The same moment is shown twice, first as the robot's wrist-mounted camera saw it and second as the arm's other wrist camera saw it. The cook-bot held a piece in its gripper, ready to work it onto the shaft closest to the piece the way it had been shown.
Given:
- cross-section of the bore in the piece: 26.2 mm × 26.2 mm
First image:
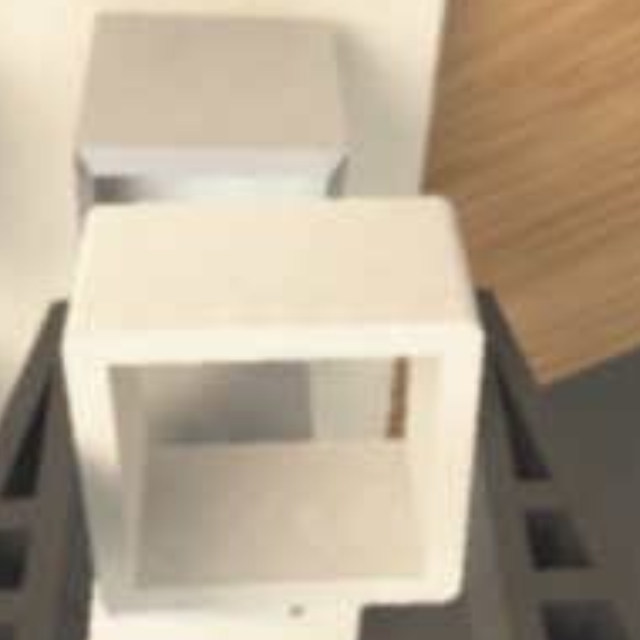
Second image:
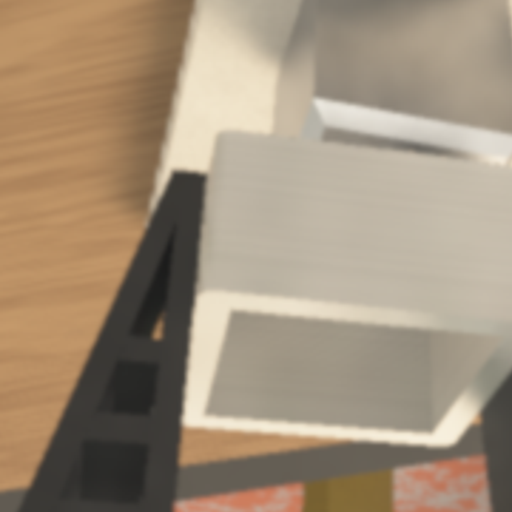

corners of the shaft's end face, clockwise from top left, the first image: [93, 174], [326, 179], [312, 347], [103, 345]
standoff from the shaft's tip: 7.7 mm
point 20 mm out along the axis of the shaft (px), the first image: [205, 414]
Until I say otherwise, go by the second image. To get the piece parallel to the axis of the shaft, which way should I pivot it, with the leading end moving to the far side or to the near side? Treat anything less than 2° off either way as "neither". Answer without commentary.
far side
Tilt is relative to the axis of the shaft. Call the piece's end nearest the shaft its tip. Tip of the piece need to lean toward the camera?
No
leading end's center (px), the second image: [346, 228]
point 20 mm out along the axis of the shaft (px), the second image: [394, 344]
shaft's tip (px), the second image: [390, 197]
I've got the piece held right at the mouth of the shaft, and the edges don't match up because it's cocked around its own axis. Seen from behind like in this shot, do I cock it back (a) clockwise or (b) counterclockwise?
a
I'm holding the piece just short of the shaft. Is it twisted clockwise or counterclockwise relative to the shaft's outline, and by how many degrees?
Counterclockwise, 3 degrees.
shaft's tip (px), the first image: [209, 266]
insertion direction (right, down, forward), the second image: [-0.02, -0.77, 0.64]
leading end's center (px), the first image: [274, 342]
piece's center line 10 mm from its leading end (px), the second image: [344, 308]
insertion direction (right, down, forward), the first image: [-0.06, -0.62, 0.78]
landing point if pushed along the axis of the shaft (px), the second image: [346, 174]
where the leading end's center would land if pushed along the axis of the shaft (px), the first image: [272, 289]
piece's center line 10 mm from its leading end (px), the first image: [276, 413]
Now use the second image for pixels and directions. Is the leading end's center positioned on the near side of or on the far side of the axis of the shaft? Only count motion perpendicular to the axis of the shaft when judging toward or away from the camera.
near side
